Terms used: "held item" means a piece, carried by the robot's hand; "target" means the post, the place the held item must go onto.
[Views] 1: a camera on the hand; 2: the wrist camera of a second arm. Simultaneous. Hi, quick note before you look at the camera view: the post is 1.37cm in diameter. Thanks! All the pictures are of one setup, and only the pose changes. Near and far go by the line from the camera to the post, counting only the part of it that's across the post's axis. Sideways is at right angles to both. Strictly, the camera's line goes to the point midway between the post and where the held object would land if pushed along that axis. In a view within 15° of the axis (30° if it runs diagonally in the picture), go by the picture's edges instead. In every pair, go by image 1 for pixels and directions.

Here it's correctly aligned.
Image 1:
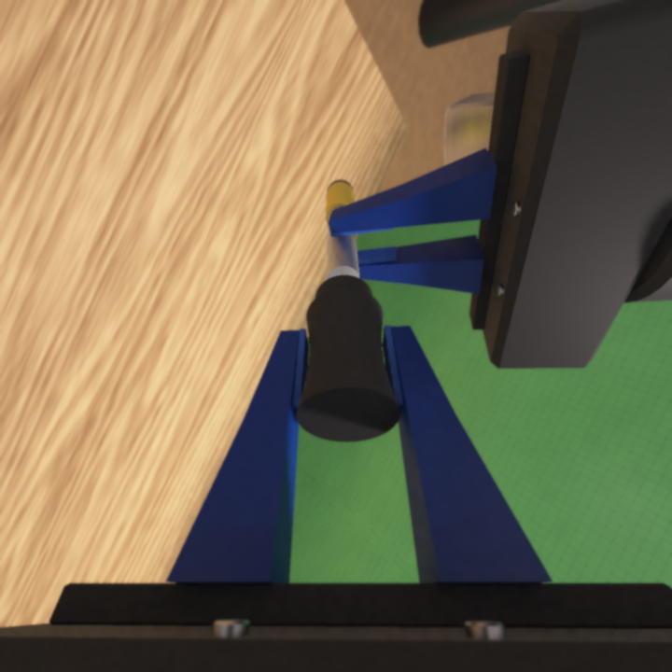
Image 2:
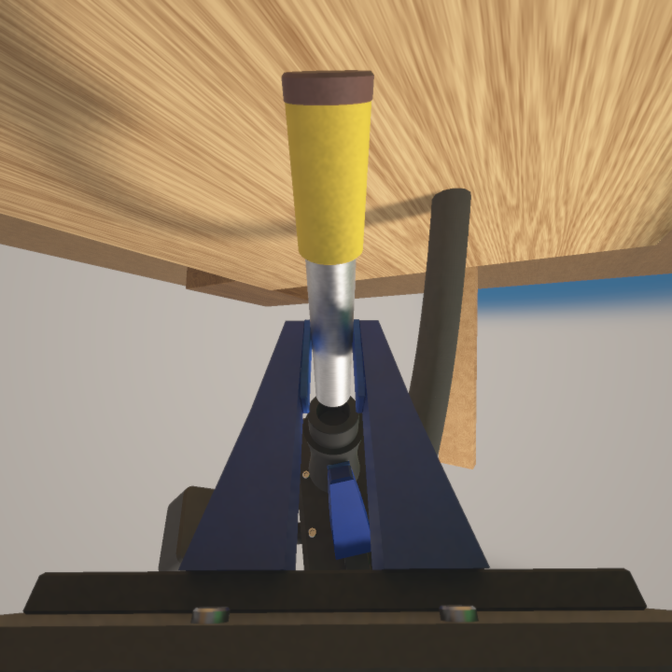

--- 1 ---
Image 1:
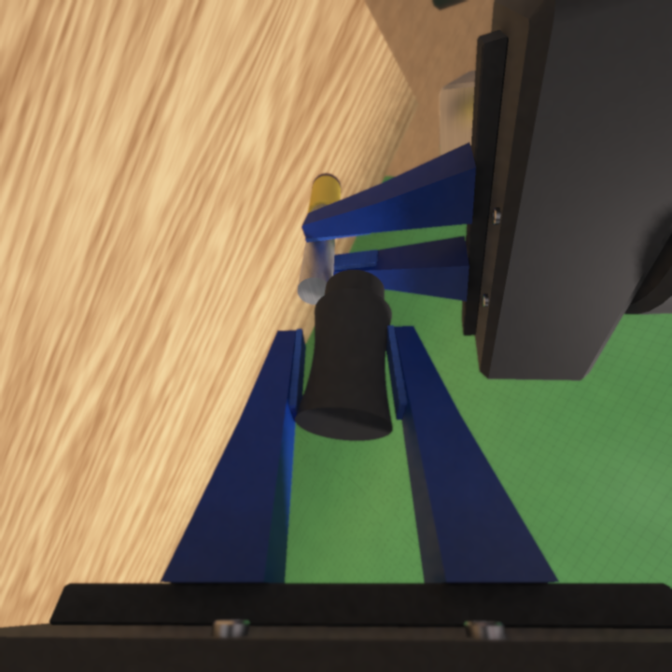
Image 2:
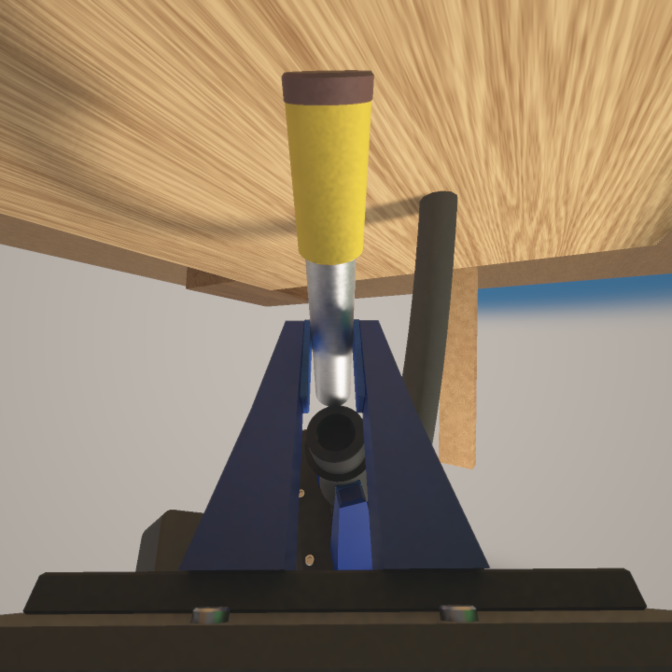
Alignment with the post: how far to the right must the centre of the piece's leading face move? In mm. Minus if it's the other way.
-15.3
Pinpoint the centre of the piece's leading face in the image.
(354, 291)

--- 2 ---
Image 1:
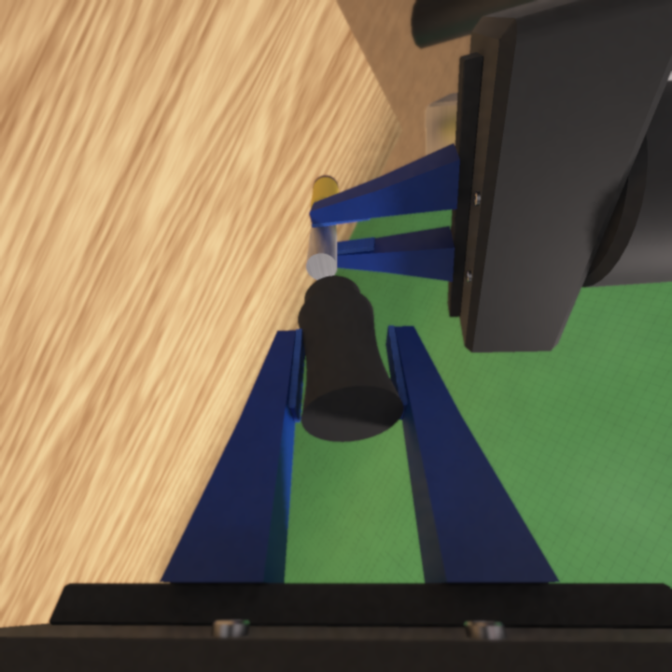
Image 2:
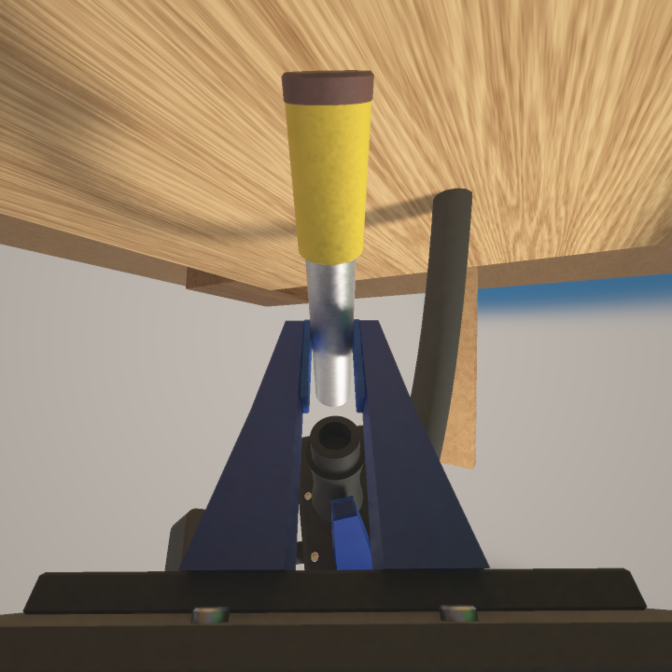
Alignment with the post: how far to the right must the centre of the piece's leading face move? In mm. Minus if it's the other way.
-5.0
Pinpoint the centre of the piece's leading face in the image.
(332, 299)

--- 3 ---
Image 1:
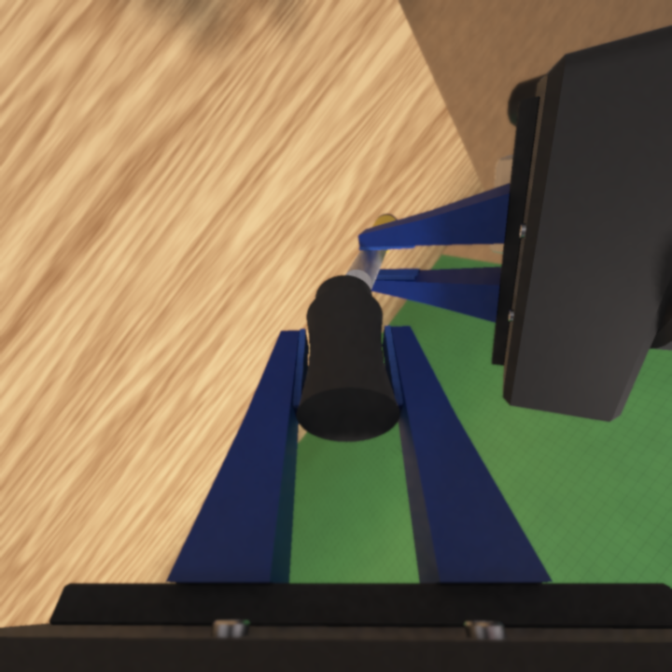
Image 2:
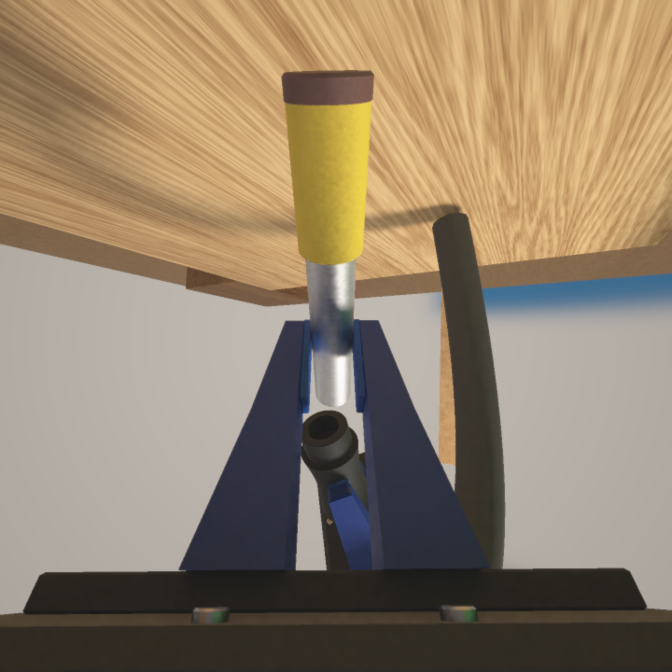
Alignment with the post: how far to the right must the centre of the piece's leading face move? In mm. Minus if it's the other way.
+2.1
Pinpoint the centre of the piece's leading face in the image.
(343, 298)

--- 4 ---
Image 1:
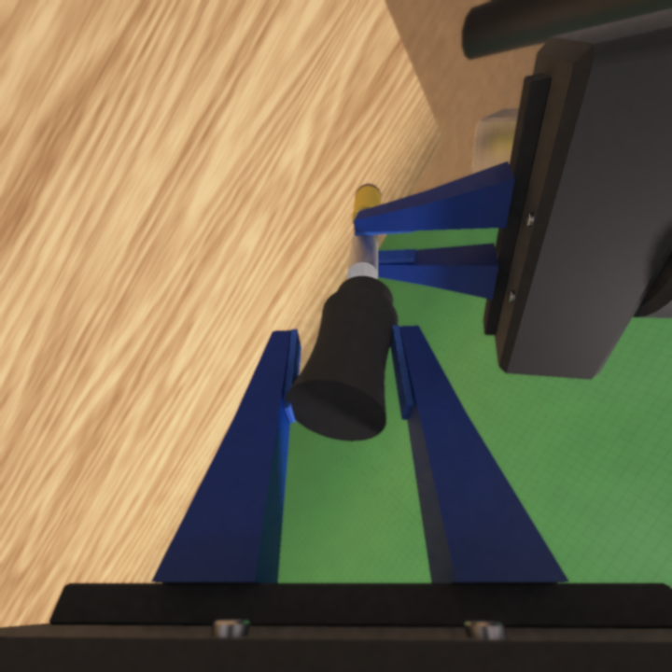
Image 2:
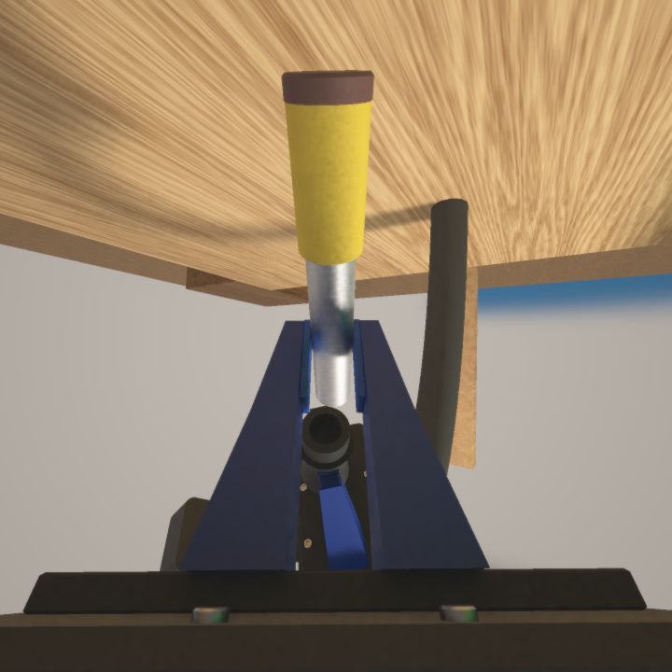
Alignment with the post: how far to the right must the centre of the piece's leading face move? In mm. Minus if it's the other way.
-1.3
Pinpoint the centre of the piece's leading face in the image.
(364, 300)

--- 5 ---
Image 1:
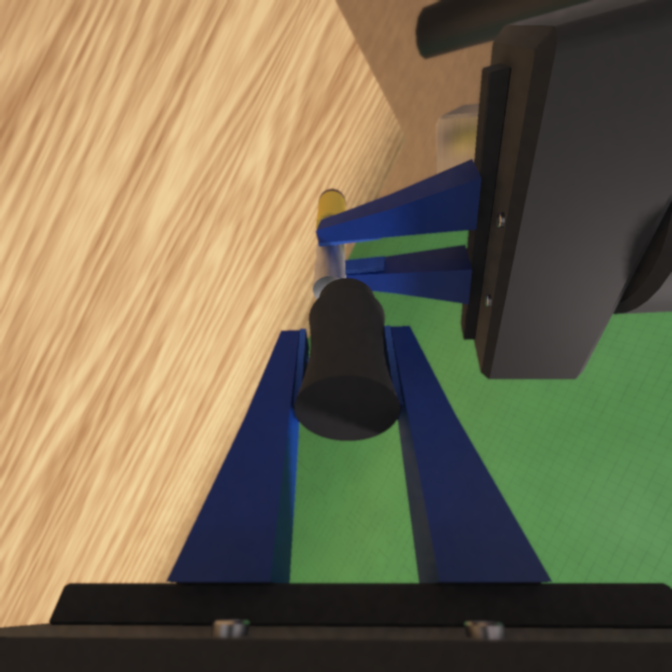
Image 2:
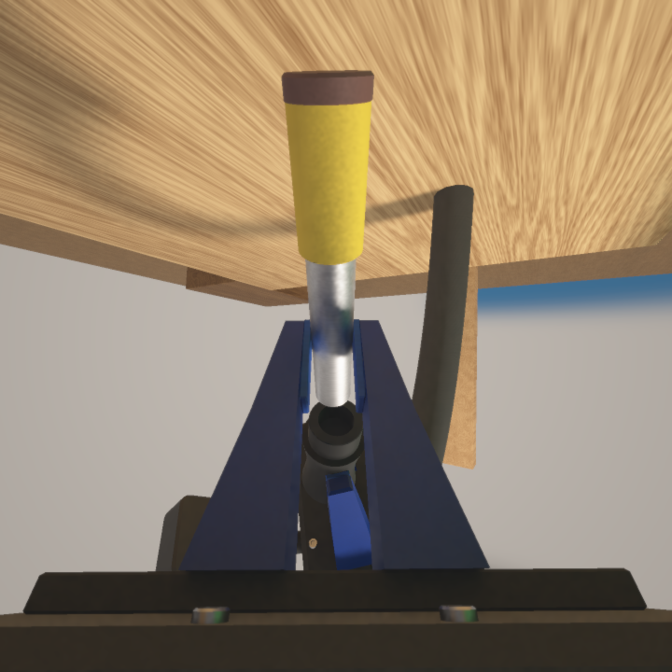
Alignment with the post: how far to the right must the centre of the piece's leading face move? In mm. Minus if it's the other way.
-6.8
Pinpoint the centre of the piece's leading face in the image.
(346, 302)
